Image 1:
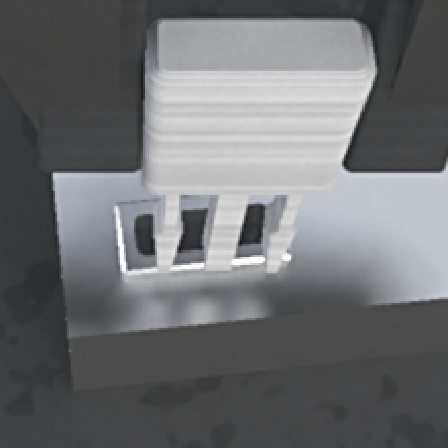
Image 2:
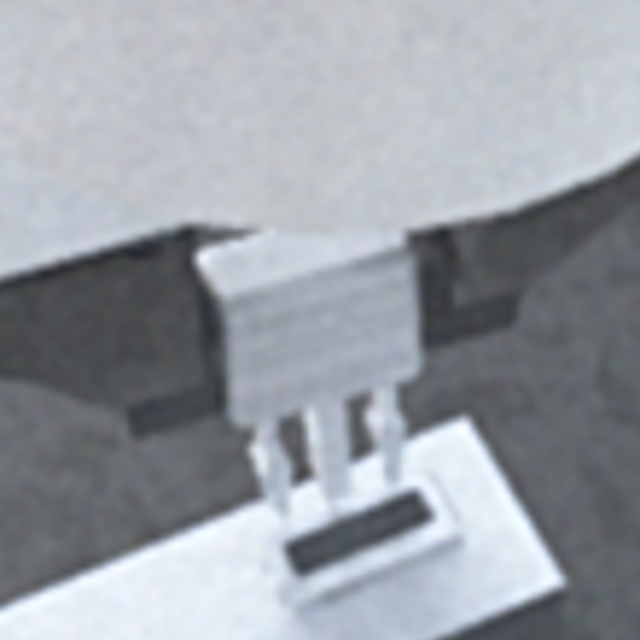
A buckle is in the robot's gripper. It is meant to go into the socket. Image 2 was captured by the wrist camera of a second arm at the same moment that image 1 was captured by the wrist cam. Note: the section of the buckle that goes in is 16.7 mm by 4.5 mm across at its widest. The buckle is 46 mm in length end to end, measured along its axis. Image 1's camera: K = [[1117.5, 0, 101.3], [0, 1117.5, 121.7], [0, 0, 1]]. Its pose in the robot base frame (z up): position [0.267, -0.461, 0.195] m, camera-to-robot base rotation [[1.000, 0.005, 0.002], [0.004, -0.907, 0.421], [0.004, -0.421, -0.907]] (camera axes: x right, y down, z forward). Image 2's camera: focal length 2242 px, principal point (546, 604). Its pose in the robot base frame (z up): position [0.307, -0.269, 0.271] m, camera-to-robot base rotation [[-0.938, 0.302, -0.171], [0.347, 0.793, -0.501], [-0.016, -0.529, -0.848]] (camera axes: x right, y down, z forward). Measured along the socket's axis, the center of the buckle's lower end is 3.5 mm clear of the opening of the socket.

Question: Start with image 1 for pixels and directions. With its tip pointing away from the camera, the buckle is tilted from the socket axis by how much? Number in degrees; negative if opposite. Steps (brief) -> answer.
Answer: Tip at (216, 255)
30 mm back along its center line: (242, 134)
If it were straight, that would be at (245, 163)
The difference has a component of 27.0 px farther from the camera
At about 8.9 px/mm, that's 27.0 / 8.9 = 3.0 mm
Its tail end leans asin(3.0 / 30) = 6° that way, so its tip points closer to the camera
So: -6

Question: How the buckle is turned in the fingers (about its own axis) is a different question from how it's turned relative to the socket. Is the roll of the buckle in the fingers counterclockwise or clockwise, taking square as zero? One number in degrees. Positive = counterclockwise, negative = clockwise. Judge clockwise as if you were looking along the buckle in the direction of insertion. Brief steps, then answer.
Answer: Across its tip, its midline runs from (156, 255) to (276, 255)
Square in the fingers, that would run from (156, 255) to (276, 255)
So it's rolled about 0°
So: 0

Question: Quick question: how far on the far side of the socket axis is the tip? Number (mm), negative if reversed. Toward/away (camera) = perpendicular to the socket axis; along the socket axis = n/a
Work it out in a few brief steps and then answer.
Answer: Image 1: tip at (216, 255), socket at (203, 228)
Image 2: tip at (333, 485), socket at (359, 532)
Let g be the gap along the axis, d the offset away from image 1's camera, and s the offset to the right in image 1
s ≈ 2.5 mm
In image 1 it looks -2.8 mm out along the axis: 0.34 g + 0.94 d - 0.02 s = -2.8
In image 2 it looks 5.6 mm out along the axis: 0.56 g - 0.82 d + 0.1 s = 5.6
Solving: g = 3.4 mm, d = -4.2 mm
So: -4.2

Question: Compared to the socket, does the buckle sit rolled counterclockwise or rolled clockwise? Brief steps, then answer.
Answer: Across its tip, its midline runs from (156, 255) to (276, 255)
Matched to the socket, that would run from (157, 261) to (275, 249)
So it's rolled about 6° clockwise
So: Clockwise
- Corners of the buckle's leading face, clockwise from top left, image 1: (156, 239), (274, 239), (277, 271), (157, 271)
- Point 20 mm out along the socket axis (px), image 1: (218, 170)
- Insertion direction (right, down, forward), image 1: [0.00, 0.42, 0.91]
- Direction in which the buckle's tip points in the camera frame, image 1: [0.00, 0.52, 0.86]
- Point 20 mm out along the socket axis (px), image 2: (342, 427)
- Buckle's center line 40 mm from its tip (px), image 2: (309, 284)
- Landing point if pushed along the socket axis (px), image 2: (336, 503)
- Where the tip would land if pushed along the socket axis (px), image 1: (213, 263)

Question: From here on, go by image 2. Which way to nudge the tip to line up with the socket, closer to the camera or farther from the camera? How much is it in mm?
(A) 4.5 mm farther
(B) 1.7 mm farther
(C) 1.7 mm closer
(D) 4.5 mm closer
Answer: D

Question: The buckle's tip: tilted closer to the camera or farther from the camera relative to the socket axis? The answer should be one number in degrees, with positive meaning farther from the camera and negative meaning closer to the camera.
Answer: 6

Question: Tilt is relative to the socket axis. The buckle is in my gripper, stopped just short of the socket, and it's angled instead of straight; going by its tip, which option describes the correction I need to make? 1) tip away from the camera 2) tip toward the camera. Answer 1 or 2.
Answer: 2

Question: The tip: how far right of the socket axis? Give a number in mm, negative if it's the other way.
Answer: -2.0

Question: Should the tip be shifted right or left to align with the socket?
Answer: Right
